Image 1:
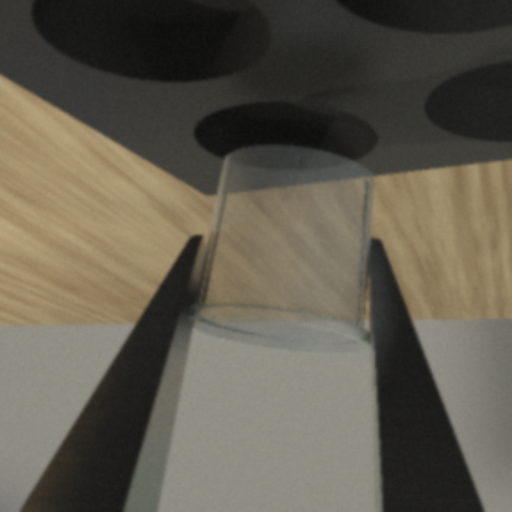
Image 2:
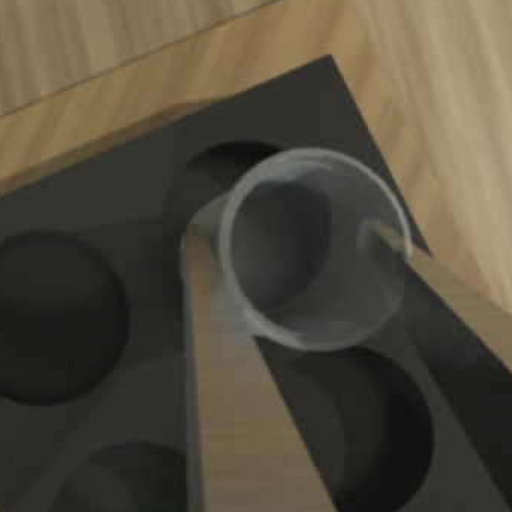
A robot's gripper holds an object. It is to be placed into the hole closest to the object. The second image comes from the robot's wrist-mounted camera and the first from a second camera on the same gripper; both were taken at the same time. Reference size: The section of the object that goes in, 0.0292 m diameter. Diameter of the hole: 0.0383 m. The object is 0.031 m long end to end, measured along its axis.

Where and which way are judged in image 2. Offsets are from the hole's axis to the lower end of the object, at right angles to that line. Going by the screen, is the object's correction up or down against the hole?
The correction is up on the screen.

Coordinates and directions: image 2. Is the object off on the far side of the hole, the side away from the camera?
No

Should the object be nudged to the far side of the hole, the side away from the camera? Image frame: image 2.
Yes

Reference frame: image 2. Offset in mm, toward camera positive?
6 mm

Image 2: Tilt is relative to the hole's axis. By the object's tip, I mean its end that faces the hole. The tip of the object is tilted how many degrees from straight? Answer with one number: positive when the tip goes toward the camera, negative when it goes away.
+5.6°

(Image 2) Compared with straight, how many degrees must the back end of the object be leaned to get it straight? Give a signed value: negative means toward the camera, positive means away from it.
-5.6°
